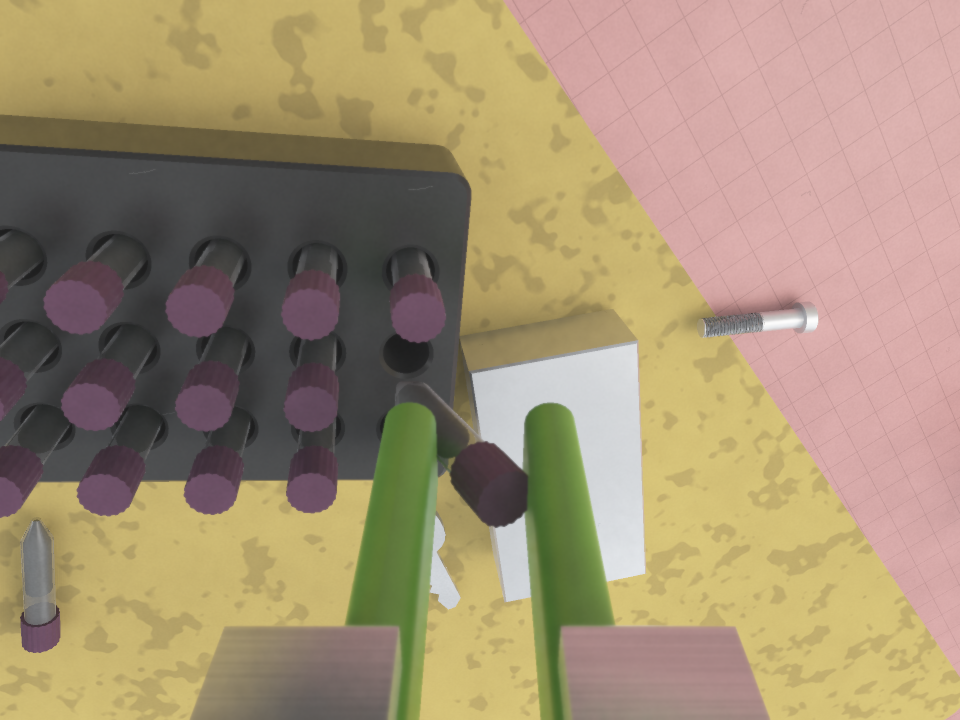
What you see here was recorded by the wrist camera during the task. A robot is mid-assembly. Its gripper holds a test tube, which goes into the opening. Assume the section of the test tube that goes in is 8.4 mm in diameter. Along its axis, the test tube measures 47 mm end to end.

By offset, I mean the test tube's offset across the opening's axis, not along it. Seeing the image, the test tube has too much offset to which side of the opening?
The left
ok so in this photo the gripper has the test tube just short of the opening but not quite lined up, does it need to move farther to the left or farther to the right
farther to the right
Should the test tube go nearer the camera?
No
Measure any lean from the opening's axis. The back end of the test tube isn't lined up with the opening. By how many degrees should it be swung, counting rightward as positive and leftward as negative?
-18.7°
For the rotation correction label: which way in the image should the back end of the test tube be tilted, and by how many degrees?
Left, 18.7°
